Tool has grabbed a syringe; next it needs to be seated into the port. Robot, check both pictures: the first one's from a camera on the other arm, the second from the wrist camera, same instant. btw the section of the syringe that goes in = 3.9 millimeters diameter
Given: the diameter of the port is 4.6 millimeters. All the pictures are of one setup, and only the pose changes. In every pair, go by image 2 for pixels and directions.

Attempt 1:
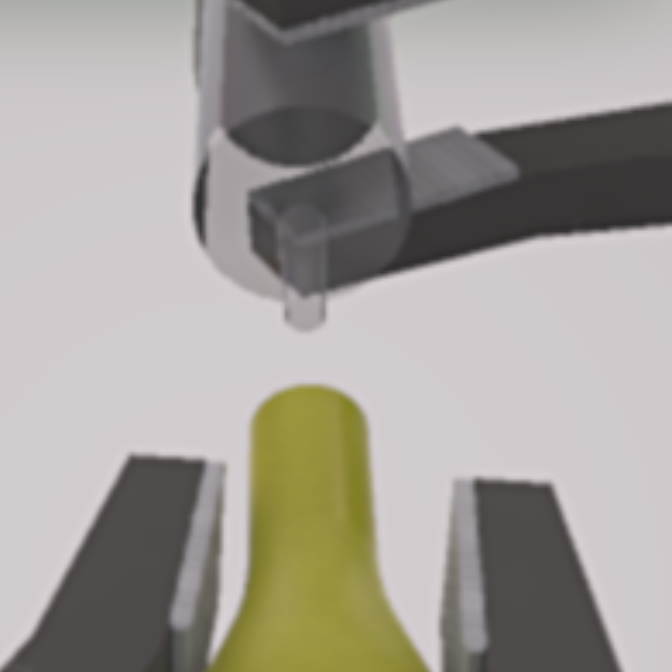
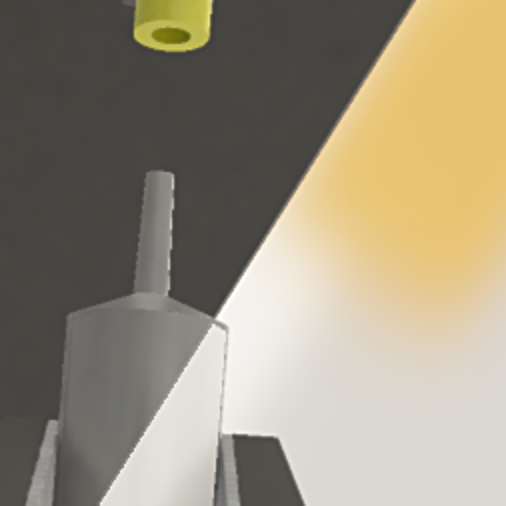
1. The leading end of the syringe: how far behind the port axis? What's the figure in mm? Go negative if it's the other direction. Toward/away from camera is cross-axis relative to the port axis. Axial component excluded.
0
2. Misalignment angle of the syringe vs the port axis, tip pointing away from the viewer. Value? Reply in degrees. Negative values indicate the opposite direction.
0.0
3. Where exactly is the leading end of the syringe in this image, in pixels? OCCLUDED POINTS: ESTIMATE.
(160, 175)
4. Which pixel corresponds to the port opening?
(171, 36)
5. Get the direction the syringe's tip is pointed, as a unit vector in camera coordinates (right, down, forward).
[0.08, -1.00, 0.03]
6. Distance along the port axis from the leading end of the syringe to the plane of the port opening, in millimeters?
16 mm

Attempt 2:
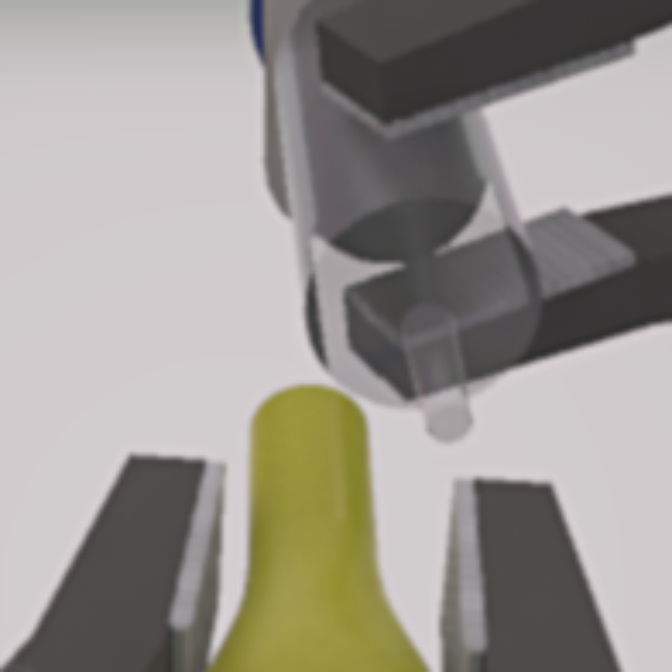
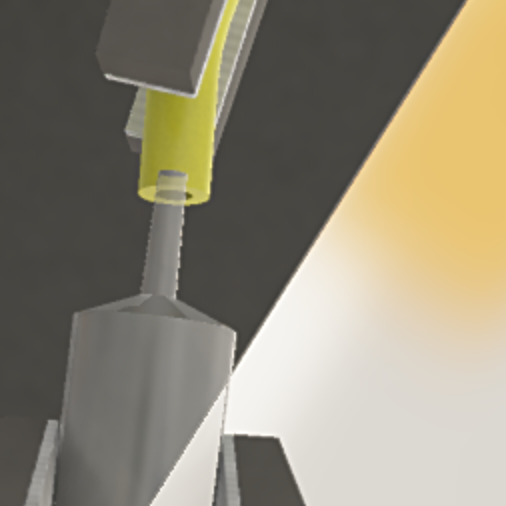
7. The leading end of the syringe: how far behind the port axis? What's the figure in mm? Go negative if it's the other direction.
-10
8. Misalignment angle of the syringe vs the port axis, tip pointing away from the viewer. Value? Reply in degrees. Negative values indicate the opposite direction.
-2.8
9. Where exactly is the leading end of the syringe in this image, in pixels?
(172, 173)
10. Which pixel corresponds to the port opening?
(173, 195)
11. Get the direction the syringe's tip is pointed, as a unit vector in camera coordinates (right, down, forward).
[0.12, -0.99, -0.02]
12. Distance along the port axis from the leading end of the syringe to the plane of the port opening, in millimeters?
0 mm

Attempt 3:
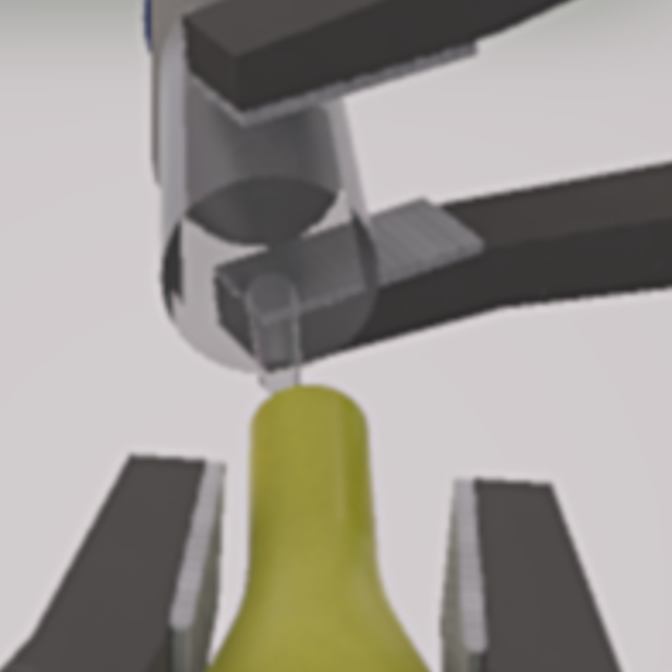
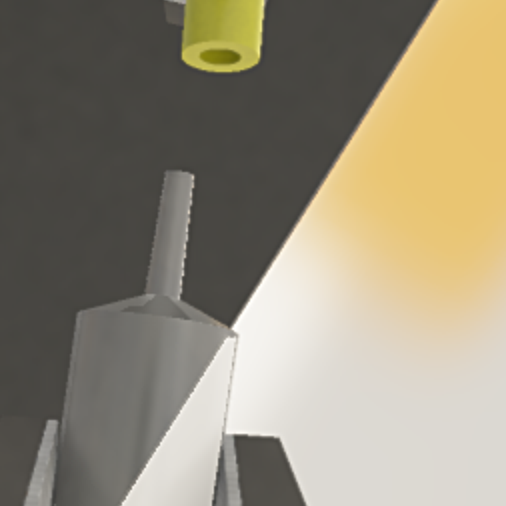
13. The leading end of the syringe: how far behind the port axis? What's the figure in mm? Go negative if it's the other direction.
2
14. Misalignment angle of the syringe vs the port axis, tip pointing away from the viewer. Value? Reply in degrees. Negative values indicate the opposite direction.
-2.7
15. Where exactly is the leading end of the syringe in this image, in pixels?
(179, 174)
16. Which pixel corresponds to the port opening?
(220, 57)
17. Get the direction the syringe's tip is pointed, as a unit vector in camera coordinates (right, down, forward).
[0.14, -0.99, -0.02]
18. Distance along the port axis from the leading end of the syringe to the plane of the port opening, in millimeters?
12 mm

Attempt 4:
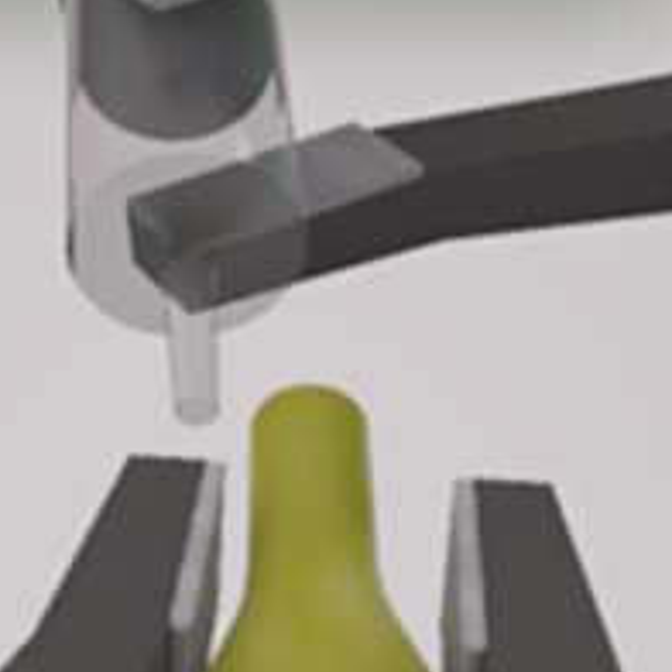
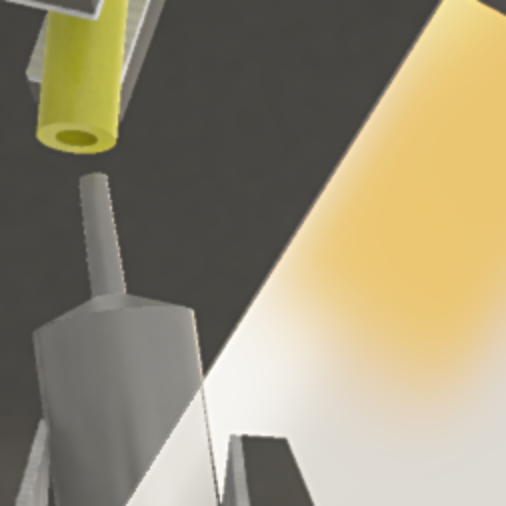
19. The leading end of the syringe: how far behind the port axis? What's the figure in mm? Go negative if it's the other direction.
7
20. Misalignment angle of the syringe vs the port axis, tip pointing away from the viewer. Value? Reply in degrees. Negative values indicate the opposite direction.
-2.1
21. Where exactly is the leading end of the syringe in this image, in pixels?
(92, 177)
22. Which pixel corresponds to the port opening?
(76, 138)
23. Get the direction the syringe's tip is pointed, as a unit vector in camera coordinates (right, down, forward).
[-0.14, -0.99, 0.05]
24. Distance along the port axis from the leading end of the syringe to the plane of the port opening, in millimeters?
1 mm

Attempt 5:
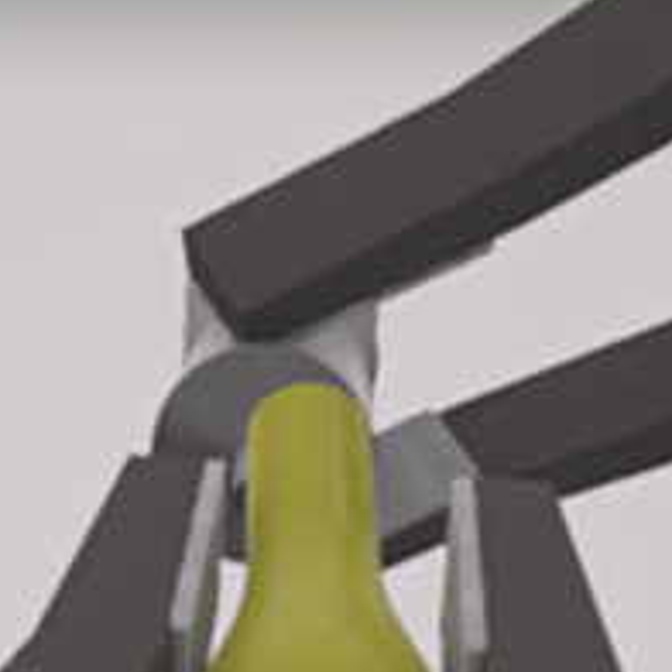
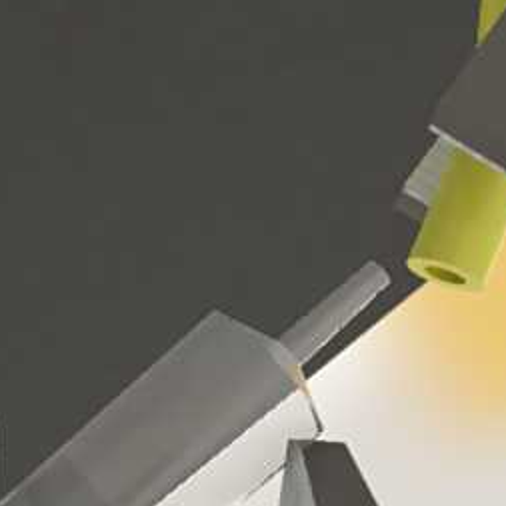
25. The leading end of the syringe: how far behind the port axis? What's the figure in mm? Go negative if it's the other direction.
3
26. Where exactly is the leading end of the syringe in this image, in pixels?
(379, 271)
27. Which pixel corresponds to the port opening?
(445, 275)
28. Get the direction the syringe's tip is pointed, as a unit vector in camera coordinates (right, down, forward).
[0.75, -0.67, -0.01]
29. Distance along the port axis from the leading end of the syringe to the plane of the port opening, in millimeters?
1 mm
